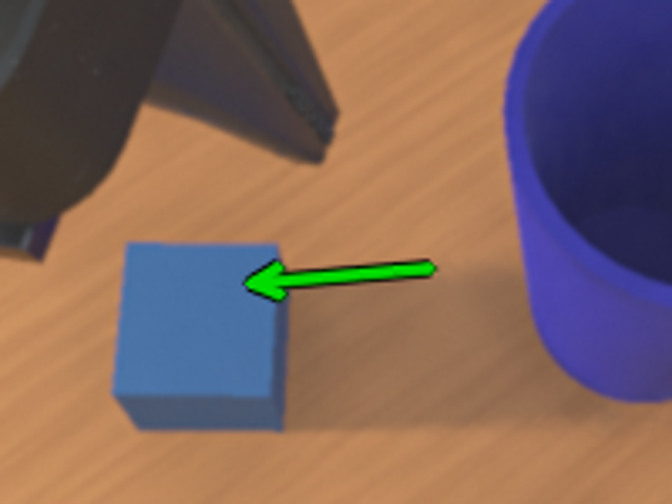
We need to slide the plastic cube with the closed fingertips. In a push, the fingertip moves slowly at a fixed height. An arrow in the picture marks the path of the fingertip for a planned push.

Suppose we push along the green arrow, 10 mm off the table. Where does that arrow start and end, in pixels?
From [429, 268] to [252, 283]

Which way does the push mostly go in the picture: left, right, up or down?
left

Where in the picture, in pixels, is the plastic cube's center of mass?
[206, 339]

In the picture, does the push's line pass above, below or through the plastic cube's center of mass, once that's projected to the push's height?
Above it

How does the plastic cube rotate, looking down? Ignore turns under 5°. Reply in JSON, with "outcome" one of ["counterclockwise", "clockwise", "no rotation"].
{"outcome": "counterclockwise"}
